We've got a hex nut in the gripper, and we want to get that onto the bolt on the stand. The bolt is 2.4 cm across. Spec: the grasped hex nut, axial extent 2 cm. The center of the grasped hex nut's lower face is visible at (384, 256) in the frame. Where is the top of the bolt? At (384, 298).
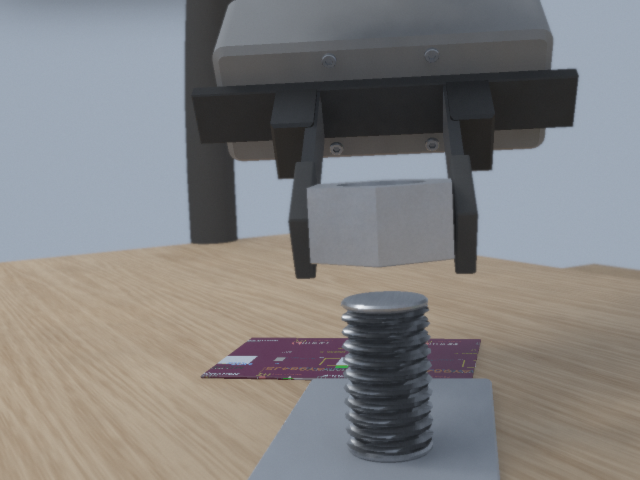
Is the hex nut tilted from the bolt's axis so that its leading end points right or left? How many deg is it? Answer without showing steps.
0 deg
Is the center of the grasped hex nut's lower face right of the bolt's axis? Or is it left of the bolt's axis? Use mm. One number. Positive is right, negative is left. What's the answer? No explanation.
0.4
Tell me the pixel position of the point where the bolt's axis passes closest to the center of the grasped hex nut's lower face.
(383, 263)
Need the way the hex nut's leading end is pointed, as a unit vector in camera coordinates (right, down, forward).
[0.05, 0.99, 0.11]
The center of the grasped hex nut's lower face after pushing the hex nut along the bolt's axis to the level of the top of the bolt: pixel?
(385, 289)
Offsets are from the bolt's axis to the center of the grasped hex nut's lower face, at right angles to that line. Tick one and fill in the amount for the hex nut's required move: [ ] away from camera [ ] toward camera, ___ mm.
Toward camera, 13.7 mm
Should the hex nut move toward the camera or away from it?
toward
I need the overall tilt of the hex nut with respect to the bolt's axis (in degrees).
0 deg
